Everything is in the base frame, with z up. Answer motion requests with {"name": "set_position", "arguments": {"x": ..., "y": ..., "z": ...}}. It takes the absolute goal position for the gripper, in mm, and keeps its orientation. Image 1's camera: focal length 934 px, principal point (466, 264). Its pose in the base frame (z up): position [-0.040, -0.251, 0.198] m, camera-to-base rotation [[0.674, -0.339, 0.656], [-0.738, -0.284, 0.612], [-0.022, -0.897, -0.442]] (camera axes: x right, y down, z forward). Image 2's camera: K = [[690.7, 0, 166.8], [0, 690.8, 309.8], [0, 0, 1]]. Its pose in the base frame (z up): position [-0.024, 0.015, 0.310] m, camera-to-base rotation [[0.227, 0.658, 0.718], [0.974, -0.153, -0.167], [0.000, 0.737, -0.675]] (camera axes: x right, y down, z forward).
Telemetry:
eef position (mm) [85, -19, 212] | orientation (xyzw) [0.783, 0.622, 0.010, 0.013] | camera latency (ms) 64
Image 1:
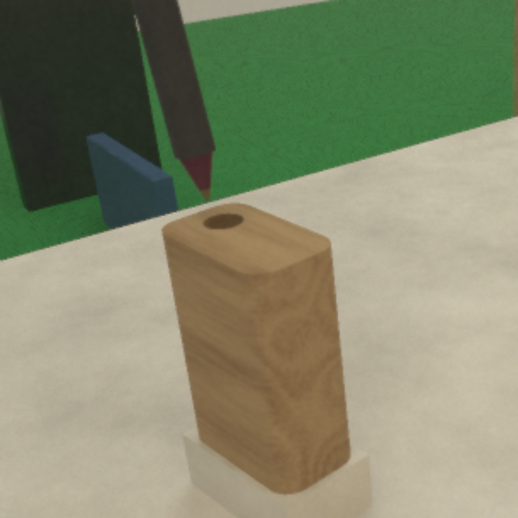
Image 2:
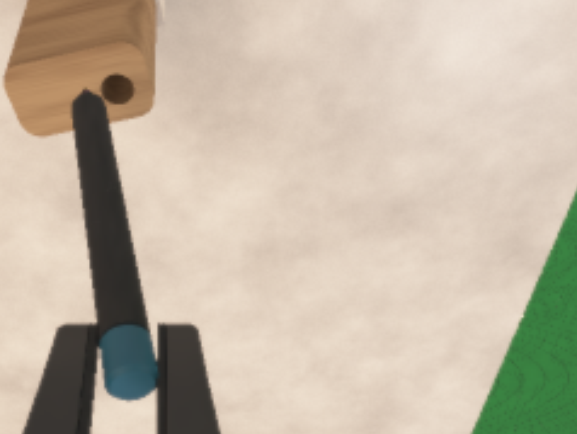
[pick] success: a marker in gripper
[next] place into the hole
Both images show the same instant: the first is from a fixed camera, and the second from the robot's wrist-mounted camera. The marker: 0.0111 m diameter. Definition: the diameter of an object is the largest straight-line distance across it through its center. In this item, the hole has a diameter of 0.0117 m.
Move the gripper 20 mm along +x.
{"name": "set_position", "arguments": {"x": 105, "y": -19, "z": 212}}
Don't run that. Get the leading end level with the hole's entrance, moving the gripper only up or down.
{"name": "set_position", "arguments": {"x": 85, "y": -19, "z": 201}}
